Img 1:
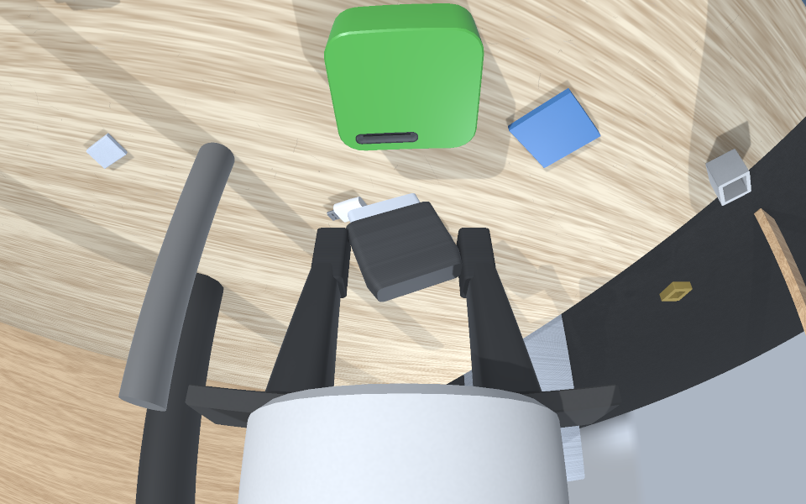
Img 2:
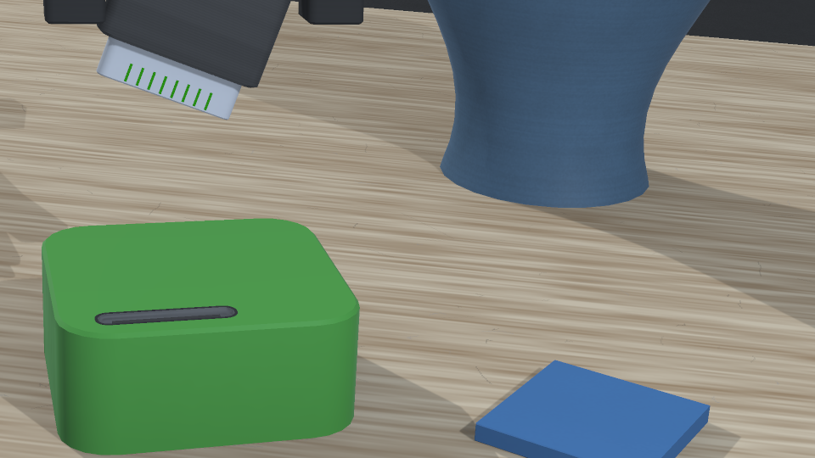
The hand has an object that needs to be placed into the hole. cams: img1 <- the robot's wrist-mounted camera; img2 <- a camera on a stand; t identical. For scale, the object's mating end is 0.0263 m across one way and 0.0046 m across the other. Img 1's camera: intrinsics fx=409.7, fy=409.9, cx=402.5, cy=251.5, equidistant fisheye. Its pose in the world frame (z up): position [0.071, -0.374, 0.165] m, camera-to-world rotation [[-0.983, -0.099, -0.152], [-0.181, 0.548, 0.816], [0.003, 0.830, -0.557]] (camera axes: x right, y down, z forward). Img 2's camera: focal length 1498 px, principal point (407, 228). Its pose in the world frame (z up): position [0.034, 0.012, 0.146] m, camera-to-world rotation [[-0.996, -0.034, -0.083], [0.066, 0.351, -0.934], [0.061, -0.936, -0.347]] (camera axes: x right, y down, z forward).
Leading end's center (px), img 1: (382, 205)
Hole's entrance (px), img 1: (386, 138)
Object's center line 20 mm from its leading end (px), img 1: (401, 244)
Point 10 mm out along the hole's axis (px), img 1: (386, 153)
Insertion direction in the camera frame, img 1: [0.00, -0.83, 0.56]
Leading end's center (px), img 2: (163, 96)
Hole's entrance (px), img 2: (167, 315)
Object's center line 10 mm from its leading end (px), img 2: (181, 46)
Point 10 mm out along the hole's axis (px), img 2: (167, 267)
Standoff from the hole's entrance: 42.9 mm
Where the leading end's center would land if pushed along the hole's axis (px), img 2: (162, 306)
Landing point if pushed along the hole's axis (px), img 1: (385, 130)
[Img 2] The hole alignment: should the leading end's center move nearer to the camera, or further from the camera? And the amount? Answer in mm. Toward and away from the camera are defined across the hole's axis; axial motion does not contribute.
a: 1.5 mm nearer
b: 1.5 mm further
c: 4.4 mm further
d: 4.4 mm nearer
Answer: d
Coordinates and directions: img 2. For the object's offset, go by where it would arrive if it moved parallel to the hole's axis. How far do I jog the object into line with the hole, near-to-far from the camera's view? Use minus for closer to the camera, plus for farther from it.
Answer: -4.4 mm
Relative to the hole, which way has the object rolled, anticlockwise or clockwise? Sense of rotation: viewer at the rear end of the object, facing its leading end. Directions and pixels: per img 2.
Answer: Clockwise
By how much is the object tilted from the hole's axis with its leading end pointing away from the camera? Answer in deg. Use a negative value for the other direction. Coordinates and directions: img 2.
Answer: -8
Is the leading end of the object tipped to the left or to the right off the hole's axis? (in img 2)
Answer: Left
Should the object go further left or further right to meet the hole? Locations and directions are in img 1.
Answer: right
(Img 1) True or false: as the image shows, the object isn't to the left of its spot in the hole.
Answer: False
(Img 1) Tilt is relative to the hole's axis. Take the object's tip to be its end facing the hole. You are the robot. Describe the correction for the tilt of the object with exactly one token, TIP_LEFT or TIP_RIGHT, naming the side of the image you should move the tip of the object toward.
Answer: TIP_RIGHT
